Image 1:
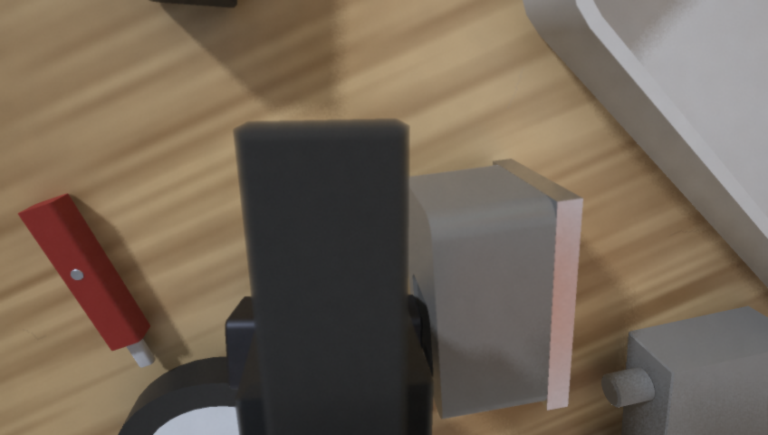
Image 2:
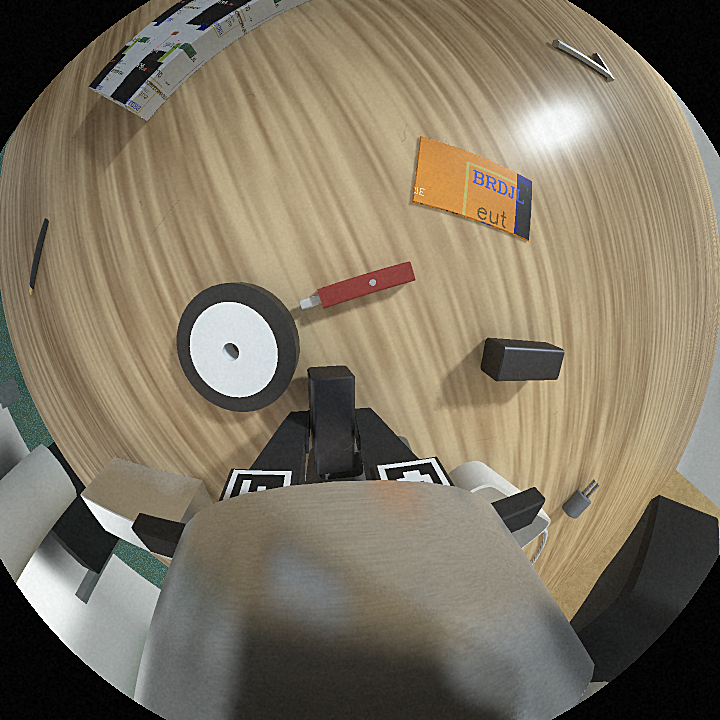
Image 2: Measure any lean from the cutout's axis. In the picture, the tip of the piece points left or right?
left
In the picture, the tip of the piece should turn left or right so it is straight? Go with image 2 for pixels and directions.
right
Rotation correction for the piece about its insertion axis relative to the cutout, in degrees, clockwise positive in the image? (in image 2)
+11
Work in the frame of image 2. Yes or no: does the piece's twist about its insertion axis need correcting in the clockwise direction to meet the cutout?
Yes
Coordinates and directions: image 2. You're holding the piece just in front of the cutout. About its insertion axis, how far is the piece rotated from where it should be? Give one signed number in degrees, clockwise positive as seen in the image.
-11°
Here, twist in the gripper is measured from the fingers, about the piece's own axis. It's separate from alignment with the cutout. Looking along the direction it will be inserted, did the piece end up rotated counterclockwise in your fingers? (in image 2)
Yes
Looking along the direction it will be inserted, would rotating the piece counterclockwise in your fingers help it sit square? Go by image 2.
No
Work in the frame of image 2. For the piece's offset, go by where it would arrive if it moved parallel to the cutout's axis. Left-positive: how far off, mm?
3.1 mm
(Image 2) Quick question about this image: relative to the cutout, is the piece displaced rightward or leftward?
It's displaced leftward.
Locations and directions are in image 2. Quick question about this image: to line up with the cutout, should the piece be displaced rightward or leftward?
It should be displaced rightward.
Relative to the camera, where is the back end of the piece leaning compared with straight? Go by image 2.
Away from the camera
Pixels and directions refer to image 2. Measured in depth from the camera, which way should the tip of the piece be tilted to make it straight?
Away from the camera
